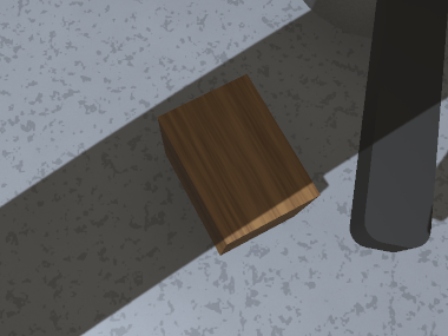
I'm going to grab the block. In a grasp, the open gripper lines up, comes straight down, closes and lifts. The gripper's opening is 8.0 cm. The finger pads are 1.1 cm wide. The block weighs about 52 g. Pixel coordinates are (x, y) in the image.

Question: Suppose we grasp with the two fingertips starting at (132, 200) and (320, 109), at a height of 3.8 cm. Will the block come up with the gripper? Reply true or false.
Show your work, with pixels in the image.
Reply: Way in: clear.
The fingers overlap it by 0.4 cm from their tips.
Width at the pads: 3.8 cm
Once gripped, the pads press on it head-on.
Weight: about 52 g
Center of mass: (232, 171), 0.3 cm horizontally from the middle of where it's gripped
The pads can hold that.
Answer: true
